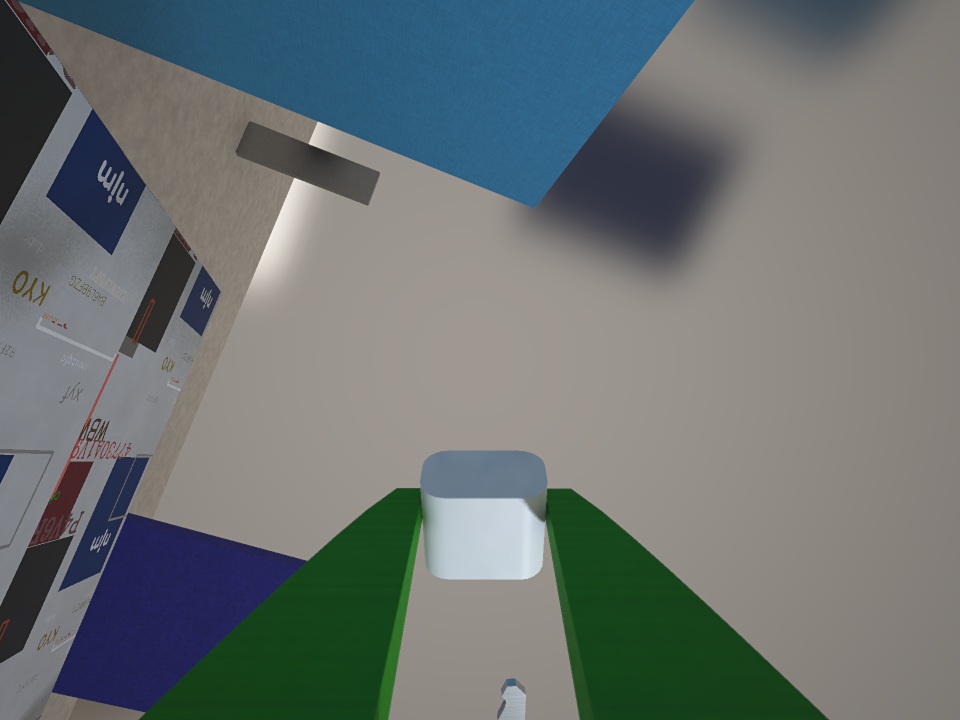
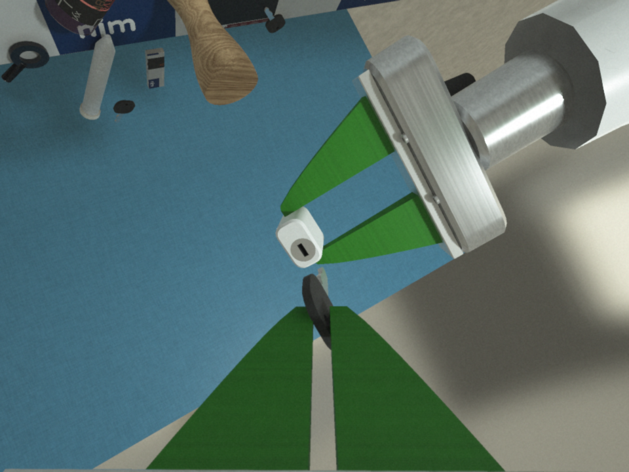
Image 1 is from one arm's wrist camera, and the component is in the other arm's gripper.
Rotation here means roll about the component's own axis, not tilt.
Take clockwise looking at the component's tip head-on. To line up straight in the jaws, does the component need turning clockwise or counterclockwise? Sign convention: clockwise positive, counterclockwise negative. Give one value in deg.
-26
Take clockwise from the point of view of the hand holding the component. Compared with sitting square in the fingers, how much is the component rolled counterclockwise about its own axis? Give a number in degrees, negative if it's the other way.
26
